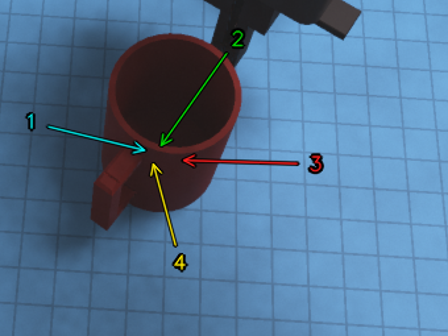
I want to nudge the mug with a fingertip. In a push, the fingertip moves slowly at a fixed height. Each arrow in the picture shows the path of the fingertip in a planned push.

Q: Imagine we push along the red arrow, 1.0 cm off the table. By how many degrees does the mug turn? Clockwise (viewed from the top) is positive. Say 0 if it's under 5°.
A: 0
